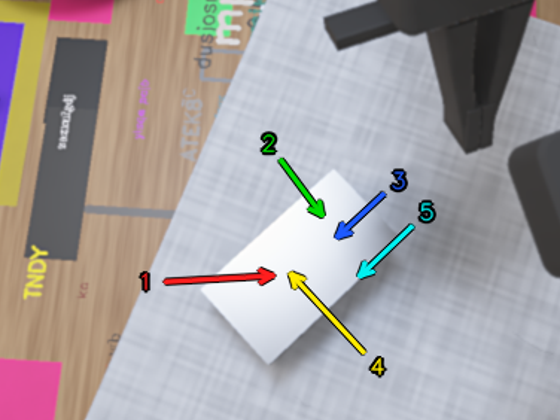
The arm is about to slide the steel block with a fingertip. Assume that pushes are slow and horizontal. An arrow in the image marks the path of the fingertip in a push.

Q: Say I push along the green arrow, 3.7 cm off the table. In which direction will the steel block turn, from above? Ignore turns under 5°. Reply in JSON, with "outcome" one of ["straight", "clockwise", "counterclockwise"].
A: {"outcome": "clockwise"}
